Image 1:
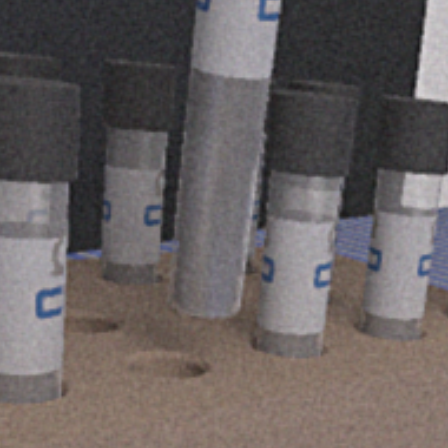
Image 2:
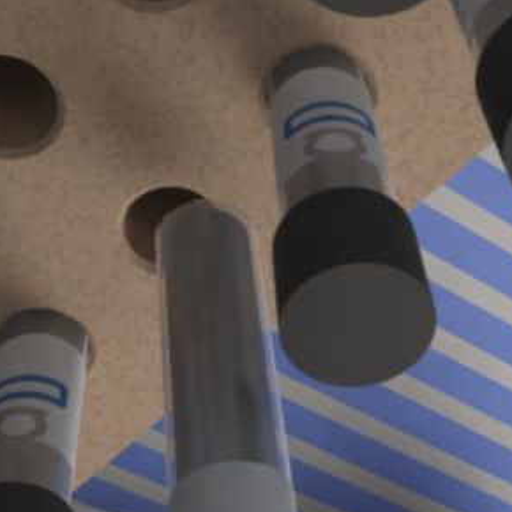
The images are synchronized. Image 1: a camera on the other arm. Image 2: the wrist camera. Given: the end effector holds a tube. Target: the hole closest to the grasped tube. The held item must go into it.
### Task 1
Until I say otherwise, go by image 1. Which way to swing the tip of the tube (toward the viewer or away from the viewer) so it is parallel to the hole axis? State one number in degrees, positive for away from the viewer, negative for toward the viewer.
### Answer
-7
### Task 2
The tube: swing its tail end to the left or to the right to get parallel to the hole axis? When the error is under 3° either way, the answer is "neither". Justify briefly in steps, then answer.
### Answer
Tip at (203, 307)
50 mm back along its center line: (234, 41)
If it were straight, that would be at (223, 37)
The difference has a component of 10.1 px to the right
At about 5.73 px/mm, that's 10.1 / 5.73 = 1.8 mm
Its tail end leans asin(1.8 / 50) = 2° that way, so its tip points to the left
So: neither
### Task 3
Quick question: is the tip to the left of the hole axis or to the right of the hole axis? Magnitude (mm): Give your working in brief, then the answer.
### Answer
Tip at (203, 307), hole at (167, 364)
Gap along the axis ≈ 10.1 mm
Pushed straight in, it lands at (199, 357)
Its miss has a component of 31.6 px to the right
Scale that way ≈ 5.22 px/mm
Offset = 31.6 / 5.22 = 6.1 mm
So: 6.1 mm right
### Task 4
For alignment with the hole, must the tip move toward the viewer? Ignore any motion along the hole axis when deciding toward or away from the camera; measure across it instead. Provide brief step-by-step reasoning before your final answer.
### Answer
Image 1: tip at (203, 307), hole at (167, 364)
Image 2: tip at (205, 234), hole at (171, 231)
Let g be the gap along the axis, d the offset away from image 1's camera, and s the offset to the right in image 1
s ≈ 6.1 mm
In image 1 it looks 11.2 mm out along the axis: 0.95 g + 0.31 d = 11.2
In image 2 it looks 0.2 mm out along the axis: 0.56 g - 0.8 d - 0.19 s = 0.2
Solving: g = 10.0 mm, d = 5.3 mm
So: yes
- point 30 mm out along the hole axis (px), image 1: (177, 207)
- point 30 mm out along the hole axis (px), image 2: (167, 363)
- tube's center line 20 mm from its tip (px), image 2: (215, 337)
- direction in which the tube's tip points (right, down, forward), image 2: [-0.13, -0.67, 0.73]
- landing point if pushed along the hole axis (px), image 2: (205, 194)
